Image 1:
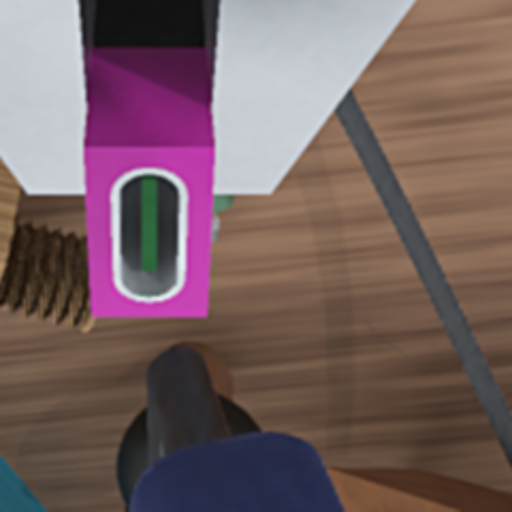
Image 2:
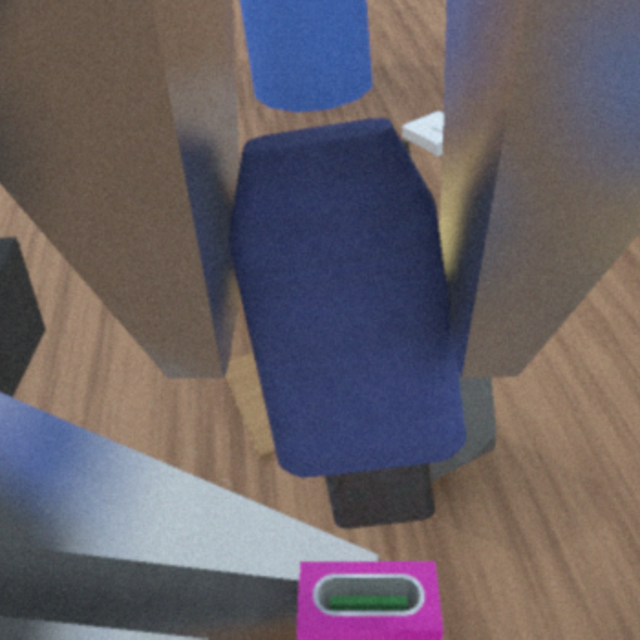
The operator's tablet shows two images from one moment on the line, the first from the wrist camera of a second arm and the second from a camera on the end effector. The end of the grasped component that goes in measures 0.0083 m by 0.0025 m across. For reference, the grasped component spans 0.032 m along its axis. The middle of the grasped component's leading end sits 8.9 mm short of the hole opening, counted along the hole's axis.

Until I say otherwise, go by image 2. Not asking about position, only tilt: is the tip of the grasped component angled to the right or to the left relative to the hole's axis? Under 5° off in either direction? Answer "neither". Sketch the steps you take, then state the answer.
Tip at x=384, y=516
30 mm back along its center line: x=322, y=163
If it were straight, that would be at x=395, y=197
The difference has a component of 77.7 px to the left
At about 15.52 px/mm, that's 77.7 / 15.52 = 5.0 mm
Its tail end leans asin(5.0 / 30) = 10° that way, so its tip points to the right
Answer: right

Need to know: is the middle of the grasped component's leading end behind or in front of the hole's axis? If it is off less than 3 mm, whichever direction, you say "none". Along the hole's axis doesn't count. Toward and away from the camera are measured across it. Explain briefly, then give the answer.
Image 2: tip at x=384, y=516, hole at x=368, y=594
Image 1: tip at x=175, y=417, hole at x=149, y=237
Let g be the gap along the axis, d the offset away from image 2's camera, and s the offset to the right in image 2
s ≈ 1.2 mm
In image 2 it looks 5.7 mm out along the axis: 0.53 g + 0.85 d - 0.01 s = 5.7
In image 1 it looks 7.4 mm out along the axis: 0.73 g + 0.05 d + 0.68 s = 7.4
Solving: g = 8.9 mm, d = 1.1 mm
Answer: none

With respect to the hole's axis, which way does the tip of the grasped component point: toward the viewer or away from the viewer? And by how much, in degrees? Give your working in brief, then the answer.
If it were straight, the grasped component would be seen about 37° from end-on
It's seen about 49° from end-on
Its tail end leans 49 - 37 = 12° away from the viewer, so its tip points toward the viewer
Answer: 12° toward

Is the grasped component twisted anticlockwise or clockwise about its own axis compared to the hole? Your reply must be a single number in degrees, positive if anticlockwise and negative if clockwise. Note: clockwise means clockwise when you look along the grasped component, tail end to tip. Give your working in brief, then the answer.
Across its tip, its midline runs from x=334, y=521 to x=435, y=510
Matched to the hole, that would run from x=334, y=521 to x=435, y=510
So it's rolled about 0°
Answer: 0
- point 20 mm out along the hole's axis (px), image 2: x=371, y=430
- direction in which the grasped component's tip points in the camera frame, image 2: [0.17, 0.93, 0.32]
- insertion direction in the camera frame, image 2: [0.01, 0.86, 0.52]
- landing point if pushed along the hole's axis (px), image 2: x=382, y=582
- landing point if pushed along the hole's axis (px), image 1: x=170, y=255

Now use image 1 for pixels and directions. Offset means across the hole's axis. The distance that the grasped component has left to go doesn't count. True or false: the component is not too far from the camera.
False

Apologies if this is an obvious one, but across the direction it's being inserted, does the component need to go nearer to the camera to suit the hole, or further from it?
nearer

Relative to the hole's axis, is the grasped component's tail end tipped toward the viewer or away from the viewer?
toward
